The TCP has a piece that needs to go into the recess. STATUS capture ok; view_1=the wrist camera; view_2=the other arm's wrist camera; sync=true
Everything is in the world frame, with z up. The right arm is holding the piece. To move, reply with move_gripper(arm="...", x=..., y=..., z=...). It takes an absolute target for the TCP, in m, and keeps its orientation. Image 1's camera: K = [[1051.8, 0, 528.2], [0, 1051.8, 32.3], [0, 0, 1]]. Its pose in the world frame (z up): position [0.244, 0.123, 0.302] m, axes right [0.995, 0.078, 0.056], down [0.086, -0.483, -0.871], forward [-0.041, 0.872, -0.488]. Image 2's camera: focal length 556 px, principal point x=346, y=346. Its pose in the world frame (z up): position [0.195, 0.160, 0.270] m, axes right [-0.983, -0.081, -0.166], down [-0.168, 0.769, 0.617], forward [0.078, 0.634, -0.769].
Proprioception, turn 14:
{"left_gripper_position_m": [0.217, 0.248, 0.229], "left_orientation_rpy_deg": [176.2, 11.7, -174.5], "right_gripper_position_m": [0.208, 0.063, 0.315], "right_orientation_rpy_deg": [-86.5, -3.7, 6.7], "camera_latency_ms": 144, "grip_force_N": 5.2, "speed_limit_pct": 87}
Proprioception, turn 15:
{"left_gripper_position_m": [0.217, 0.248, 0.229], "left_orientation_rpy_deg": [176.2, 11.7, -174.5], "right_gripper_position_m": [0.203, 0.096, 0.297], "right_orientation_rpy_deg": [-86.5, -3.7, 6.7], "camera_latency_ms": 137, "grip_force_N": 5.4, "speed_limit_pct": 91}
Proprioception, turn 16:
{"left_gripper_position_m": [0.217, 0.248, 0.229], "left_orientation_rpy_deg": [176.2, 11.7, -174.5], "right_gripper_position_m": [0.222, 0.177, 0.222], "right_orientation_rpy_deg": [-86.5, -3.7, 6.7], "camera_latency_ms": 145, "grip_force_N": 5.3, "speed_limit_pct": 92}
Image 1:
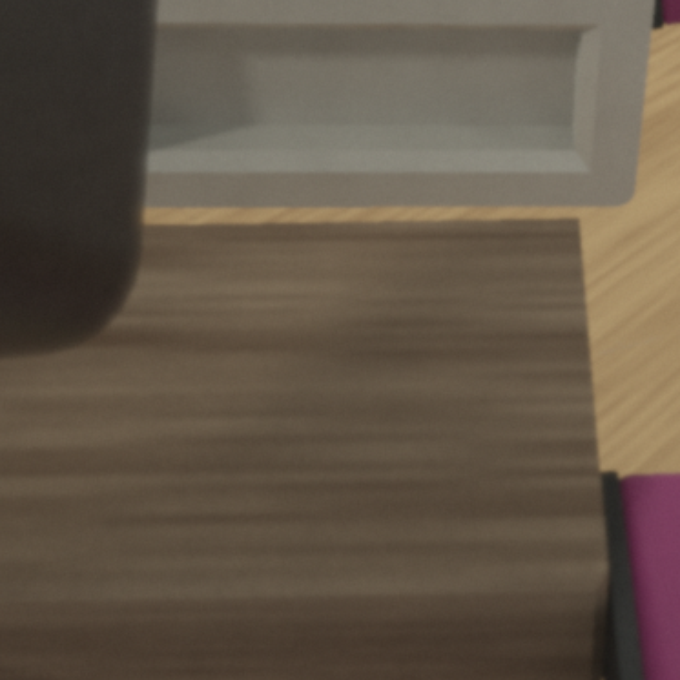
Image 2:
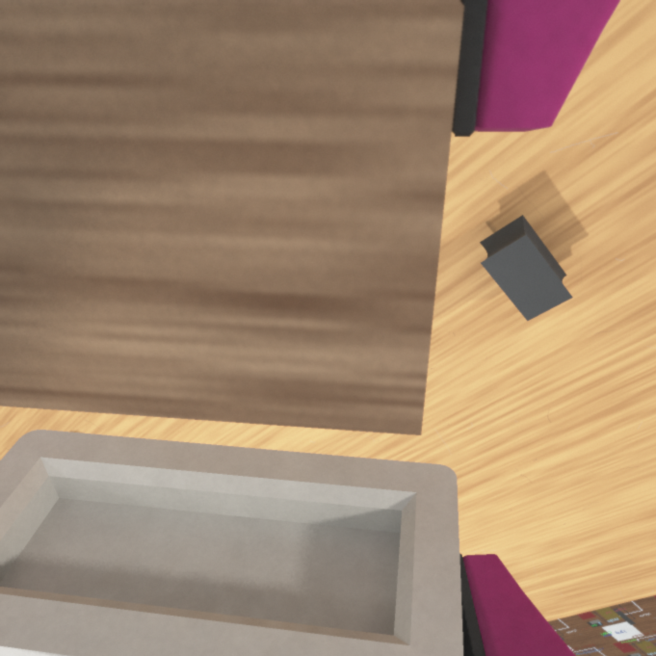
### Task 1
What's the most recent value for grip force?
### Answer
5.3 N

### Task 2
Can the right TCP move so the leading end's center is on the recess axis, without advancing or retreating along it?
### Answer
move_gripper(arm="right", x=0.223, y=0.177, z=0.226)

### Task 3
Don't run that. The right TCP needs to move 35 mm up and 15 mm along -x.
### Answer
move_gripper(arm="right", x=0.207, y=0.177, z=0.257)
